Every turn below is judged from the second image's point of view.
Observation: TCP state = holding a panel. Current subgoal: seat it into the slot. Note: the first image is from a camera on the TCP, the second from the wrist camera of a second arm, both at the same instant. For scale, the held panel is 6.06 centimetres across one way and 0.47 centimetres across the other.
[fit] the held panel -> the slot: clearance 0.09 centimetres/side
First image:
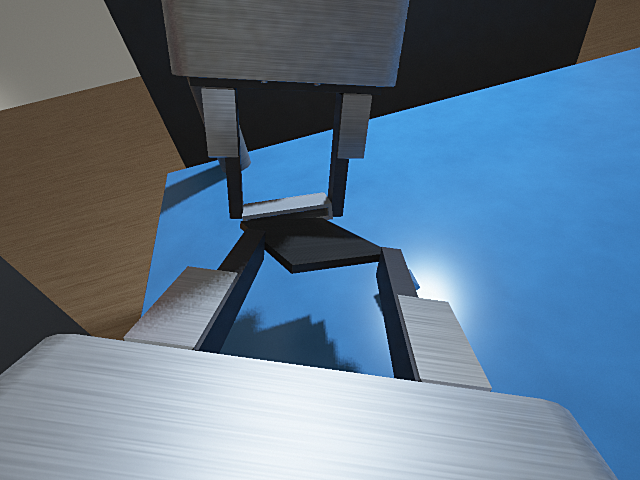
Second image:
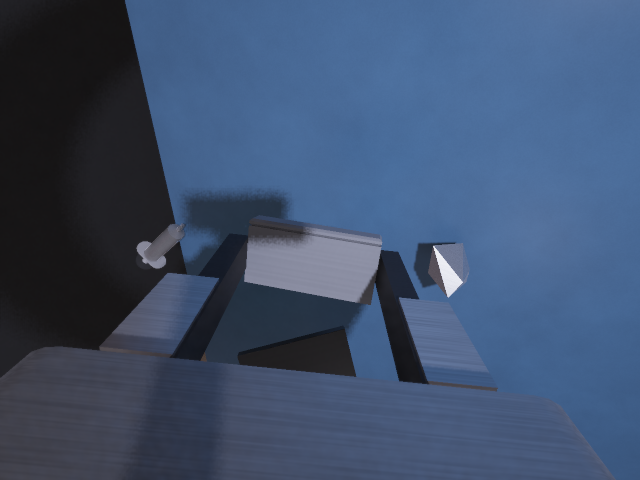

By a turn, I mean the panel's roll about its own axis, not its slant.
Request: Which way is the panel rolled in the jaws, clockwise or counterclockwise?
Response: Clockwise
